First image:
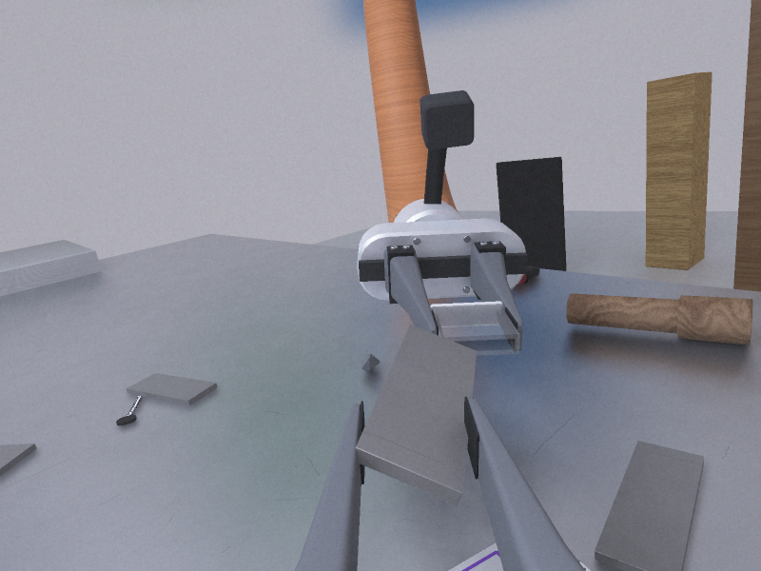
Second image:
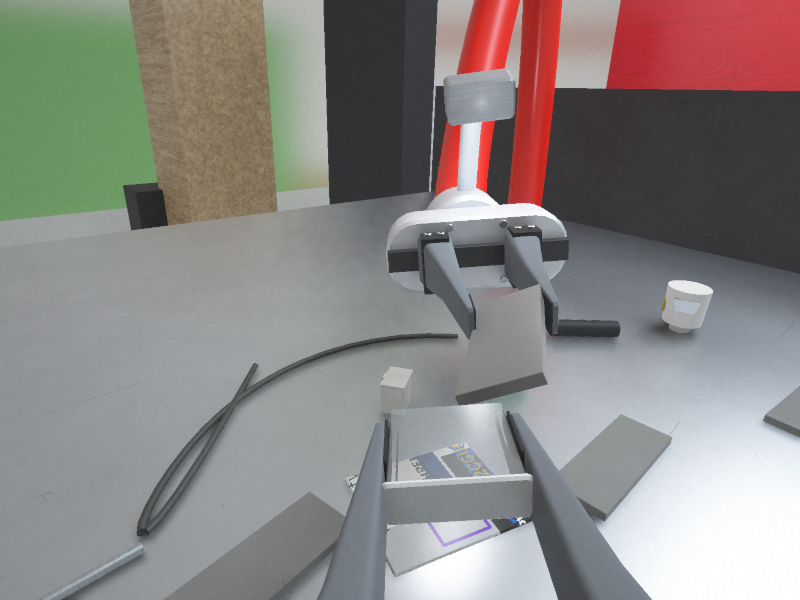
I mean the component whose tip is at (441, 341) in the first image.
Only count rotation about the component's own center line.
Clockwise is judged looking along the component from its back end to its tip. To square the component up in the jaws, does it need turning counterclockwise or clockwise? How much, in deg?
counterclockwise, 20.7°
